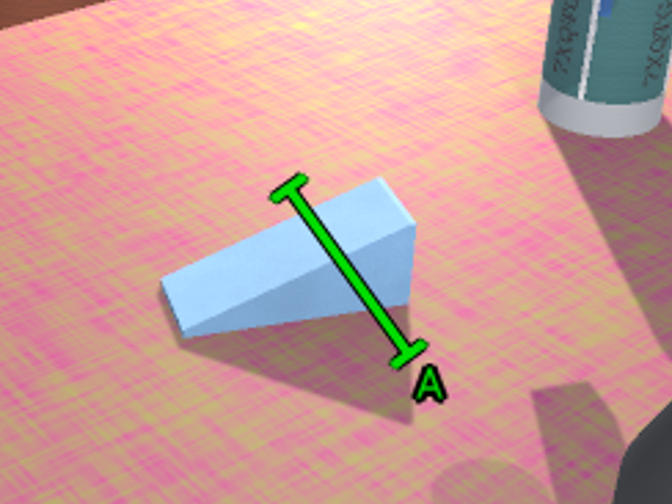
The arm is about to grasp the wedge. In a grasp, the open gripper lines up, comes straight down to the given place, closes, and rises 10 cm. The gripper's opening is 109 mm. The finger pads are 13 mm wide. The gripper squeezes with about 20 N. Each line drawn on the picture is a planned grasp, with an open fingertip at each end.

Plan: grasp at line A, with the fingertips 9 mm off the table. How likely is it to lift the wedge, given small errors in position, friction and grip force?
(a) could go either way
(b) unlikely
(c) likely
c
